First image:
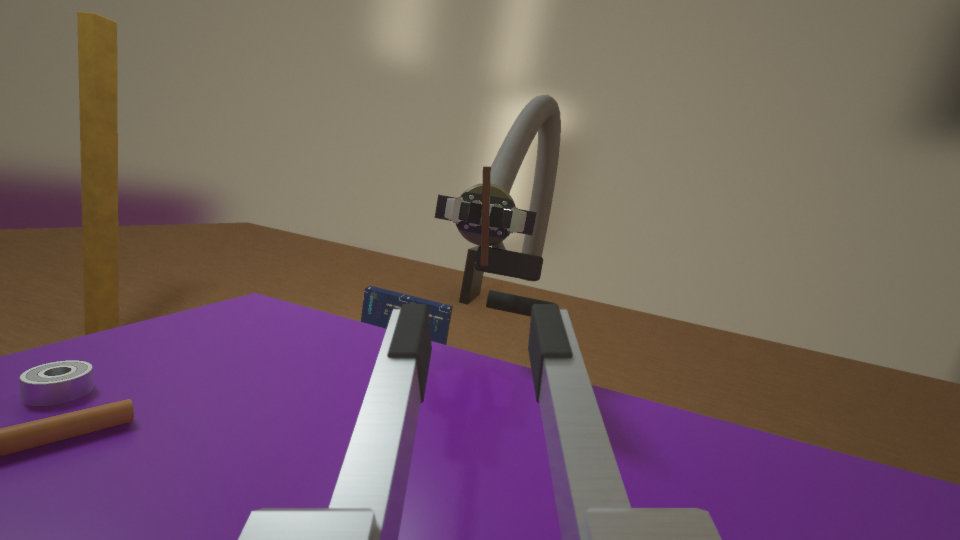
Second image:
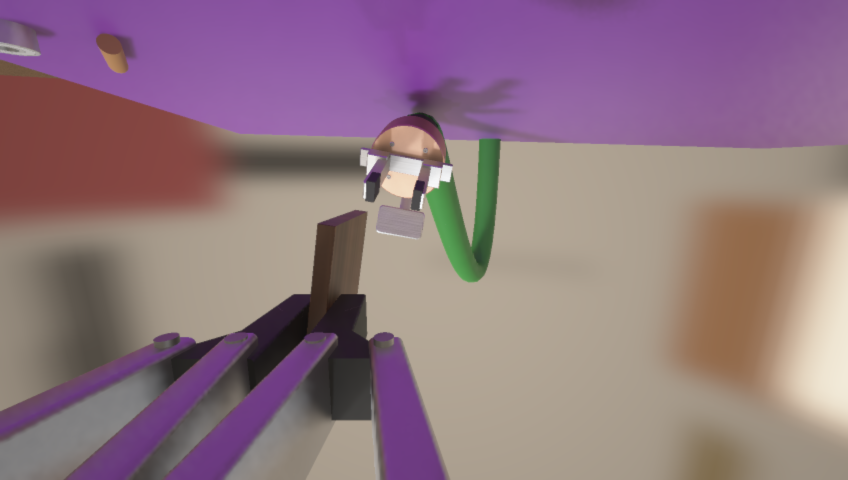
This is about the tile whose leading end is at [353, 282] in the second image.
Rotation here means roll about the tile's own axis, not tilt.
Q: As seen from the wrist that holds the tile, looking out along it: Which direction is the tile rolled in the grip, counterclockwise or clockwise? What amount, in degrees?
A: 9 degrees clockwise

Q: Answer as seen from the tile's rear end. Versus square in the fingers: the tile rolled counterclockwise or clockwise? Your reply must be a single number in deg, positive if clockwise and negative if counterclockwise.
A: 9

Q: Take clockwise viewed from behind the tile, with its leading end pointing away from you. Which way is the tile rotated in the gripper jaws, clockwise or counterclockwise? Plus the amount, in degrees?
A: 9 degrees clockwise

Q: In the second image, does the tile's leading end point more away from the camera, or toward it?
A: Away

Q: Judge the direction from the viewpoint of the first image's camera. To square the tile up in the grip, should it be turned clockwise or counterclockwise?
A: Clockwise
